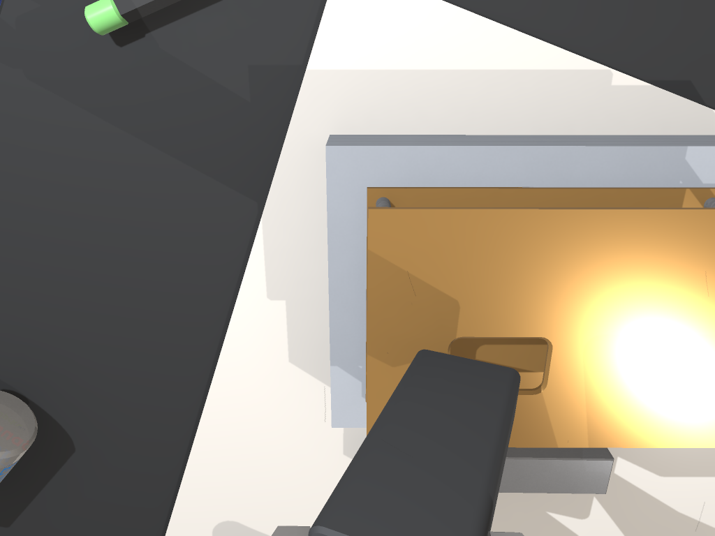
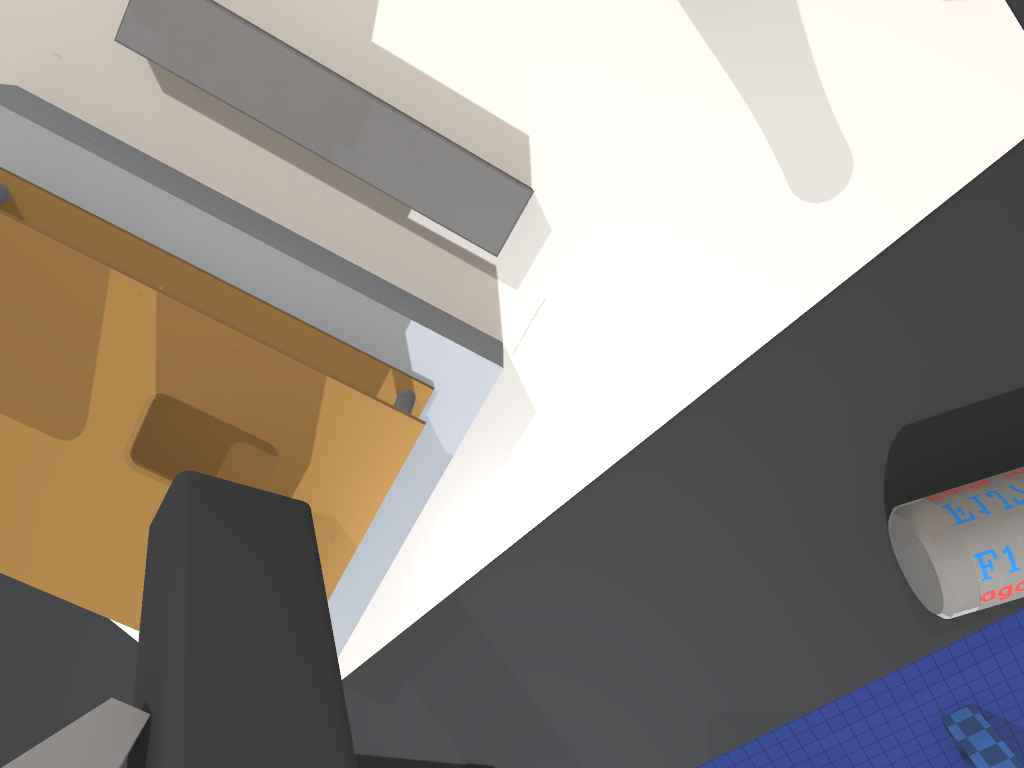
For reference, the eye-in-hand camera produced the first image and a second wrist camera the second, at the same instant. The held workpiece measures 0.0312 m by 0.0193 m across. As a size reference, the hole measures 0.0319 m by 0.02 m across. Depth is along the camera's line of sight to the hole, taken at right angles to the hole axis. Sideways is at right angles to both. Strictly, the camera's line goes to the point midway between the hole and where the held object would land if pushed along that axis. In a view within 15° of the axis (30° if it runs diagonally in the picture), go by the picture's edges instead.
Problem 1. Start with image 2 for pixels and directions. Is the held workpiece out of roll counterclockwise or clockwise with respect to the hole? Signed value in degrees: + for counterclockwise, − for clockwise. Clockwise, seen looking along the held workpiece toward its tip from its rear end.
-2

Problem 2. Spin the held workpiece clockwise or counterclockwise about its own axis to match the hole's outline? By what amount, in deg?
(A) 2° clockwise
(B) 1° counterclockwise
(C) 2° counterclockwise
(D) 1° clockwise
C

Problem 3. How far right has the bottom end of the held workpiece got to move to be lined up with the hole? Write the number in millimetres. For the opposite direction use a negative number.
-14.0

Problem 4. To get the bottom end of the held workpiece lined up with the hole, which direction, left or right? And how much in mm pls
Left, 14.0 mm

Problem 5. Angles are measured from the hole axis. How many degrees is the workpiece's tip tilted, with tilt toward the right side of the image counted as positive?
-21°
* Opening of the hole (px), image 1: [498, 366]
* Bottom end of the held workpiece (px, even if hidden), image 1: [464, 385]
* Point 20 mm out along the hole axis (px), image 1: [514, 402]
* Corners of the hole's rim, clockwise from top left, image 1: [451, 339], [550, 339], [543, 392], [448, 392]
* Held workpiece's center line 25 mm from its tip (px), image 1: [446, 432]
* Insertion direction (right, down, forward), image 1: [0.00, -0.37, 0.93]
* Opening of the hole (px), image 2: [202, 457]
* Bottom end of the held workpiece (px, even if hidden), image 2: [232, 517]
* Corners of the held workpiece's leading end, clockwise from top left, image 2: [182, 469], [310, 504], [277, 561], [150, 531]
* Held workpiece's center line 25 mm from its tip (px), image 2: [236, 595]
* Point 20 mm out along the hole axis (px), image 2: [168, 494]
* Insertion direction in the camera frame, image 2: [-0.02, -0.31, 0.95]
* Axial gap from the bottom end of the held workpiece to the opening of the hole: 14.4 mm
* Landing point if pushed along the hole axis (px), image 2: [251, 489]
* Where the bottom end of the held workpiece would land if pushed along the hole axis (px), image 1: [457, 360]

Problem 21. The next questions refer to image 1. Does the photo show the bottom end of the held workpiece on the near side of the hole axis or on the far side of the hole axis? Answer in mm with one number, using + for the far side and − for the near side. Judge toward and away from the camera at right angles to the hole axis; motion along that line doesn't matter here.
-7.4

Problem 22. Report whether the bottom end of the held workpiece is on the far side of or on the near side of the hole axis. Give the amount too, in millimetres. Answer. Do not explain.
Near side, 7.4 mm

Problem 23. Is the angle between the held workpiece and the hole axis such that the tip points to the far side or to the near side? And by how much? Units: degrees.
Far side, 10°

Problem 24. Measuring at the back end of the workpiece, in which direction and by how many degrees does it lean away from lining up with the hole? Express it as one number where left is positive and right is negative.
+19°
